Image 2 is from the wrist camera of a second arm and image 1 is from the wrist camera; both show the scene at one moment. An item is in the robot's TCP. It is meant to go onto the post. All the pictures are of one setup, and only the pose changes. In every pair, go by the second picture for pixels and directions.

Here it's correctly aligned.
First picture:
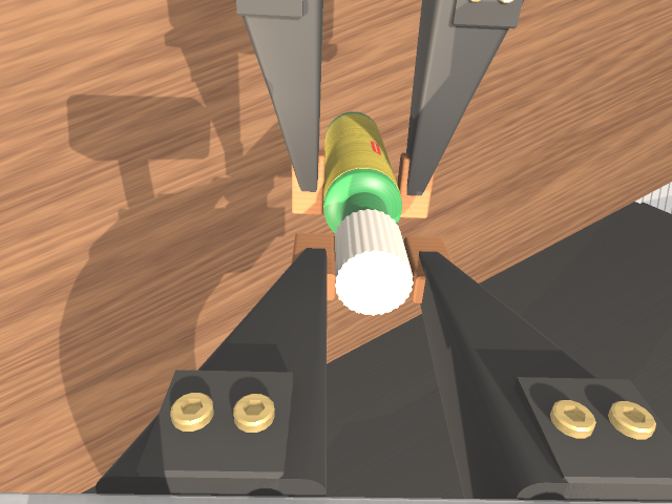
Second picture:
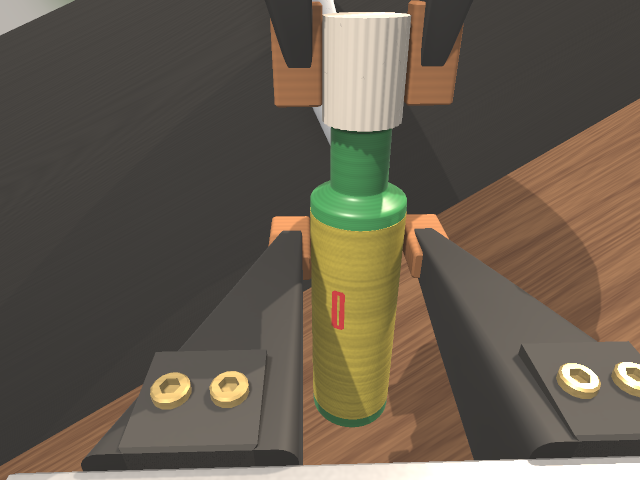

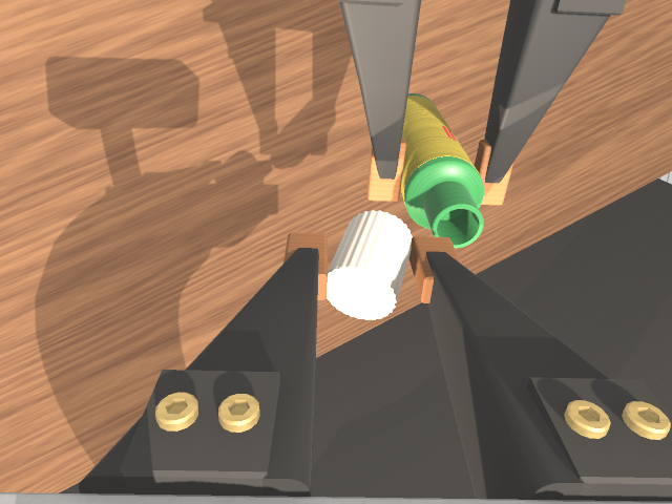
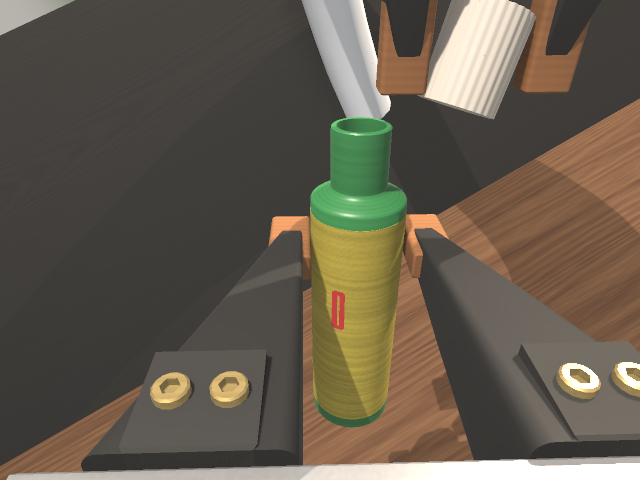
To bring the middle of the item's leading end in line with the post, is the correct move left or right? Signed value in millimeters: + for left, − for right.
21.6
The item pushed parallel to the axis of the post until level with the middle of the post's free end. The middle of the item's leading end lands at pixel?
(452, 121)

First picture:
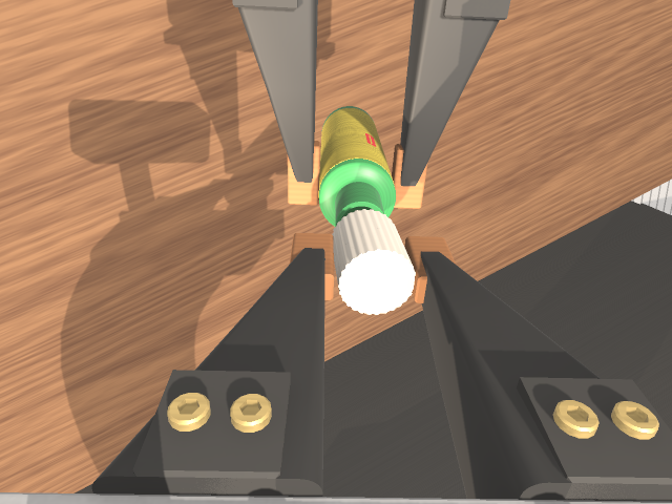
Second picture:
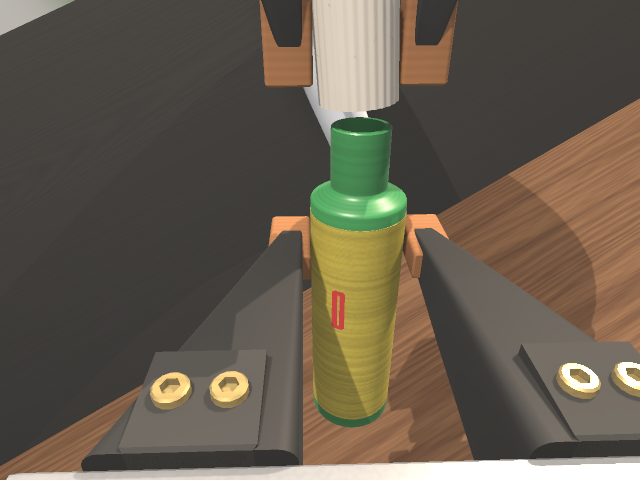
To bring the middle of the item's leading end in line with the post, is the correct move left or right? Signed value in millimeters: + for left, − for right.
-1.0
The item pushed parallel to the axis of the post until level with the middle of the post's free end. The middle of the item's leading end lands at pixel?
(357, 122)

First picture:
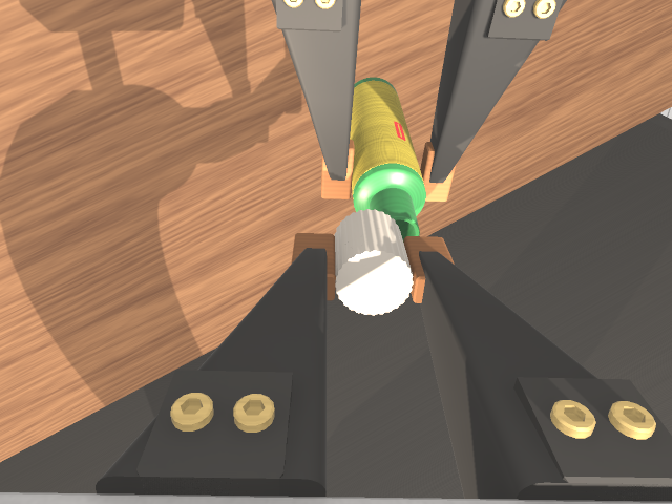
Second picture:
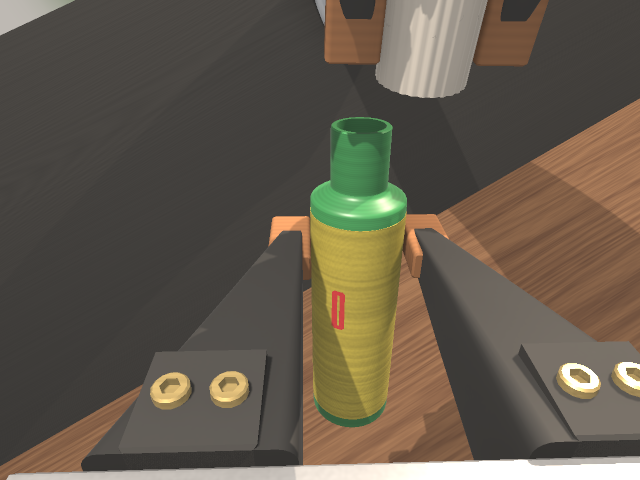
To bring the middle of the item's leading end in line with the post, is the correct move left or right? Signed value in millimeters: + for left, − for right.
12.2
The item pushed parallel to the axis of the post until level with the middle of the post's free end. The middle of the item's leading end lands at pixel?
(414, 135)

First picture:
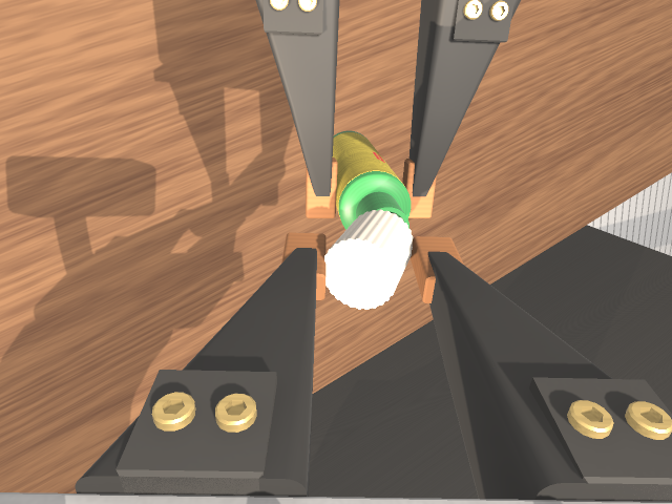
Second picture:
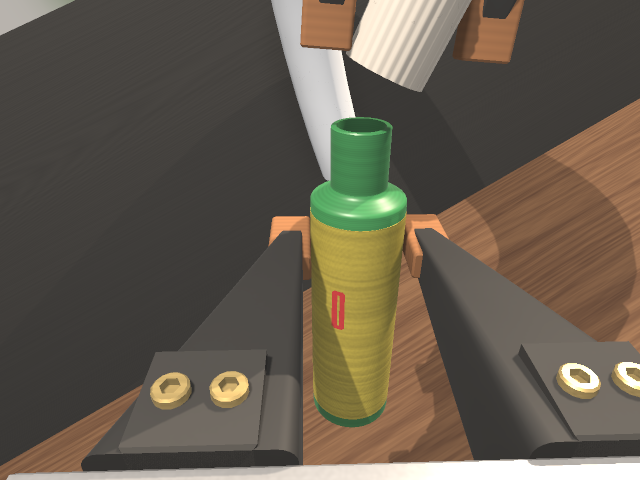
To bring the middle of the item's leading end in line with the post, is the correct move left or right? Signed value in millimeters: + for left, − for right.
4.5
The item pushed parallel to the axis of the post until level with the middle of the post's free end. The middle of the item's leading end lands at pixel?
(380, 126)

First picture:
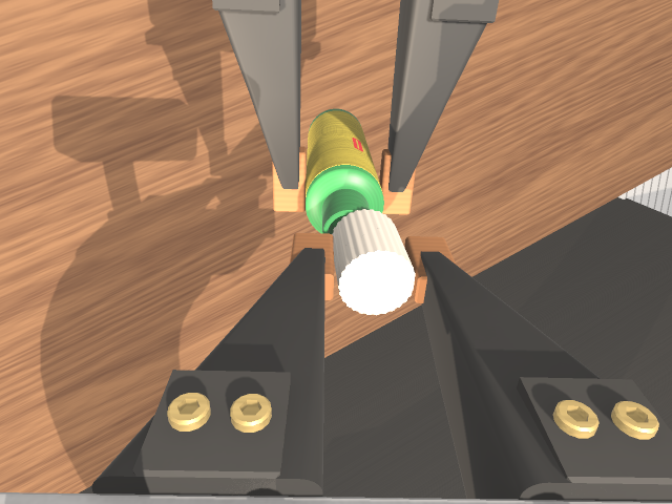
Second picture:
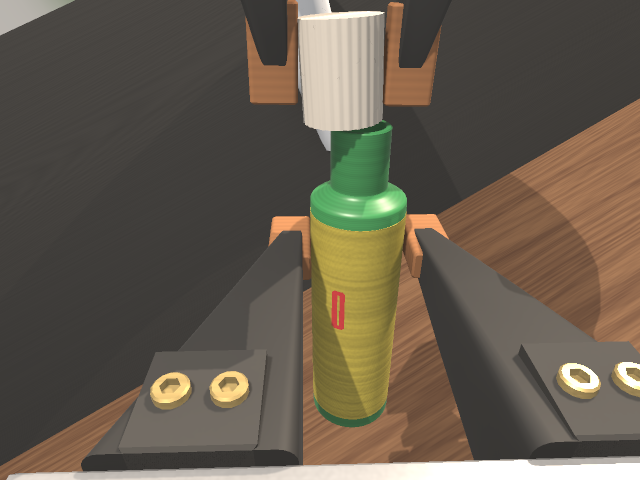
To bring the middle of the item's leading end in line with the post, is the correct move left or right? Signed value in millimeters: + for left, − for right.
-4.5
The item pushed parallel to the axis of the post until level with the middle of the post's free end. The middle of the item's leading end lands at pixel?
(342, 124)
